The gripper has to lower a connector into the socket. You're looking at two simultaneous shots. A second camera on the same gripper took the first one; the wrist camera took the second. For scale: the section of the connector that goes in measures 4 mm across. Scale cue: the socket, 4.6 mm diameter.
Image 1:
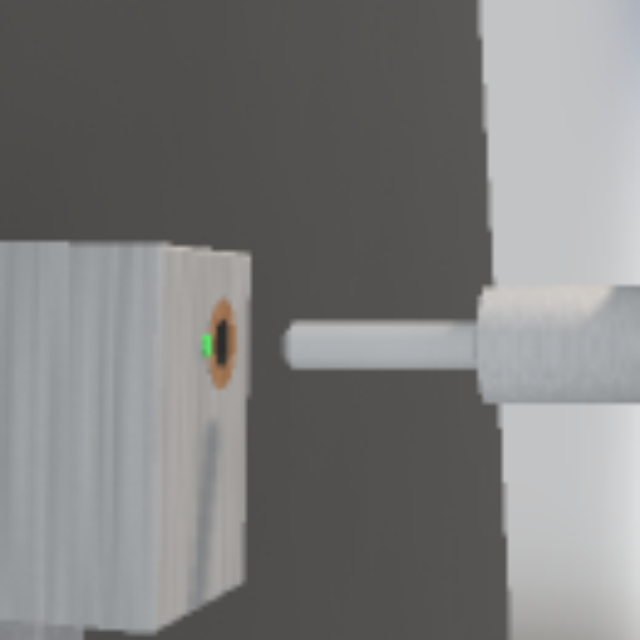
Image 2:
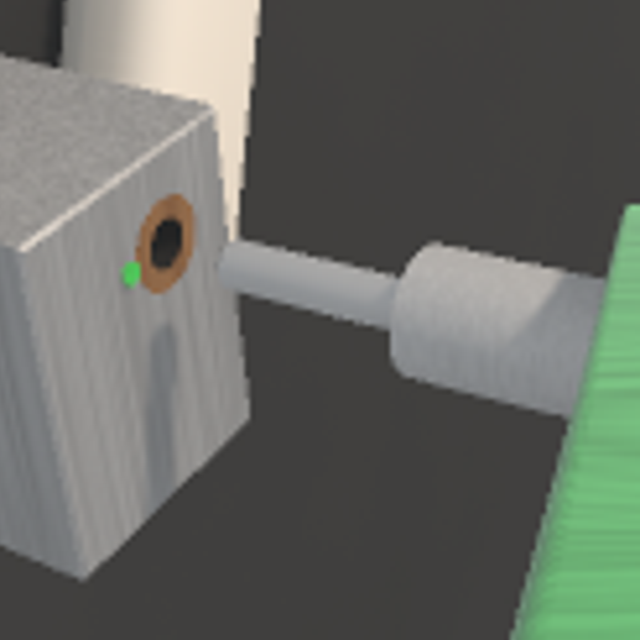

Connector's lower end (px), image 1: (287, 346)
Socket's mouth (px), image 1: (222, 343)
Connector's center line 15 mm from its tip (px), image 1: (452, 345)
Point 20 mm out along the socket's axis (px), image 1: (439, 351)
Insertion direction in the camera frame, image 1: [-0.98, -0.03, 0.17]
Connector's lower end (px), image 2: (227, 262)
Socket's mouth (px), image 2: (166, 243)
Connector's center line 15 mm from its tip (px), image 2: (389, 302)
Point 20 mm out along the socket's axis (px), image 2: (378, 302)
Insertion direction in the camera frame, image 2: [-0.90, -0.17, 0.40]
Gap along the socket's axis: 6 mm
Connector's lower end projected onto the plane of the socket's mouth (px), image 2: (165, 244)
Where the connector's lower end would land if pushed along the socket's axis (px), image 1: (221, 343)
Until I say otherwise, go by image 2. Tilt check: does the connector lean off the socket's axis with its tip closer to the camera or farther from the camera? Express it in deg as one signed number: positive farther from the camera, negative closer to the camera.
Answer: 2
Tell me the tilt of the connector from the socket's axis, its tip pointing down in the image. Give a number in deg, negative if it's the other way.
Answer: 1
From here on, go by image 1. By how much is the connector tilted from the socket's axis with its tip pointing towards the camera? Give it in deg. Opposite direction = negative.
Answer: -1
